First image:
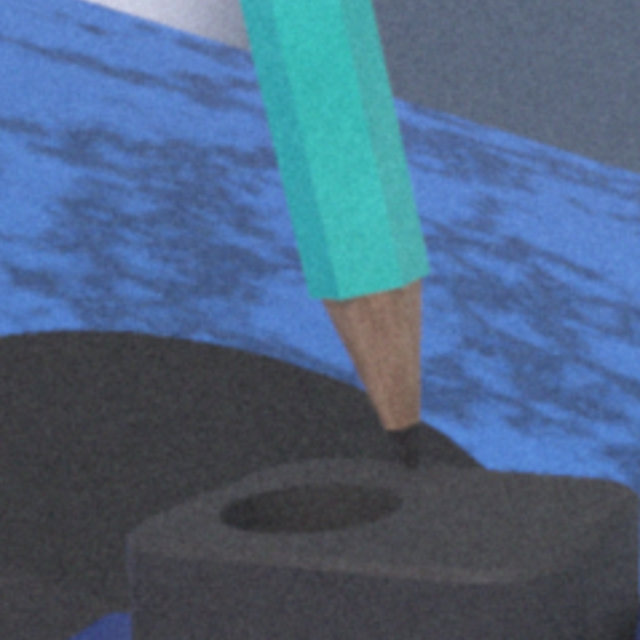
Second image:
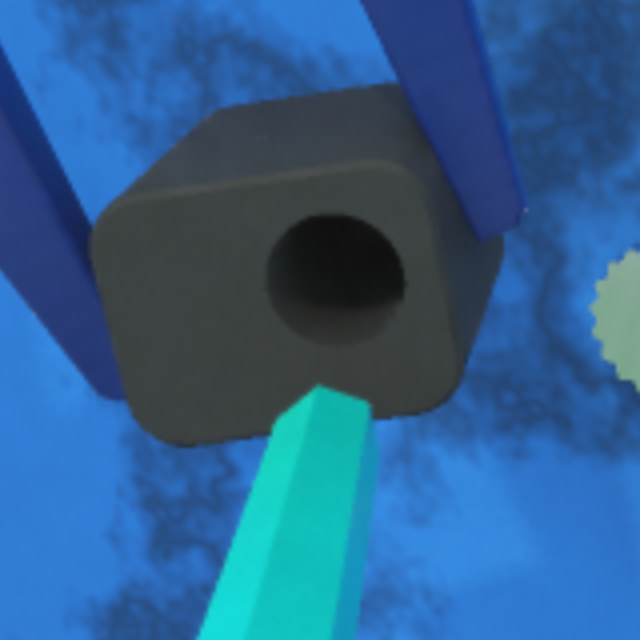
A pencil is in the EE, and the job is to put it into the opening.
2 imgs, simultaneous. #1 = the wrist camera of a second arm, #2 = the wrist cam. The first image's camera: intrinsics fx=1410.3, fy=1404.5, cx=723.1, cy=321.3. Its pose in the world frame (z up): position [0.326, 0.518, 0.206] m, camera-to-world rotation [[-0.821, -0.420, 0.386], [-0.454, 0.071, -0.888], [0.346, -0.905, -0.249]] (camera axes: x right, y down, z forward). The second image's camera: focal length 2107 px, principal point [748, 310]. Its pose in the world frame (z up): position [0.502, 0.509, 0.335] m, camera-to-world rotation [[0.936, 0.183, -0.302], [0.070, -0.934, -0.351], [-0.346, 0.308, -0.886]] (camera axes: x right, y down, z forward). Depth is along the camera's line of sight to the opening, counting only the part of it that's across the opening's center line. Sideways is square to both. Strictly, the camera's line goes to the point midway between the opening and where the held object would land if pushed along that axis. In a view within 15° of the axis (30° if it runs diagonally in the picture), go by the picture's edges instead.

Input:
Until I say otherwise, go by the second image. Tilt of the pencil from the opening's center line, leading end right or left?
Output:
left
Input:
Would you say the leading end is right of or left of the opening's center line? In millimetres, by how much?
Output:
6 mm right
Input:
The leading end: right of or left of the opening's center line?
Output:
right
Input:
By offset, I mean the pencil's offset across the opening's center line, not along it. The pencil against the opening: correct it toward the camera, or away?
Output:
toward the camera
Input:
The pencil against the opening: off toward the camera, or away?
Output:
away
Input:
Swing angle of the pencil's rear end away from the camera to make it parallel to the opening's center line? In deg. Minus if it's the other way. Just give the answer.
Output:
10
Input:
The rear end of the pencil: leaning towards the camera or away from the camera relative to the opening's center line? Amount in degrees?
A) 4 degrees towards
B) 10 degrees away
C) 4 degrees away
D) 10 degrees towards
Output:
D
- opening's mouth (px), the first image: [311, 507]
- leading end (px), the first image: [412, 468]
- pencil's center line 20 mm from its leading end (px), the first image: [364, 258]
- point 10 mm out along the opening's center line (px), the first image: [306, 390]
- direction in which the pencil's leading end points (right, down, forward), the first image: [0.17, 0.96, 0.22]
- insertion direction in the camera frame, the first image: [0.00, 0.99, 0.15]
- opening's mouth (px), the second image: [335, 280]
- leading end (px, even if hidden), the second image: [337, 401]
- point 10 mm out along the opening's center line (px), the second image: [318, 308]
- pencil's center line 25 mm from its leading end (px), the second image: [324, 454]
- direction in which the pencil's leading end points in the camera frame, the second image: [-0.14, -0.17, 0.98]
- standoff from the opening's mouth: 0 mm
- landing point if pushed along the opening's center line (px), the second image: [337, 400]
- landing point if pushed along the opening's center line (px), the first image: [412, 471]
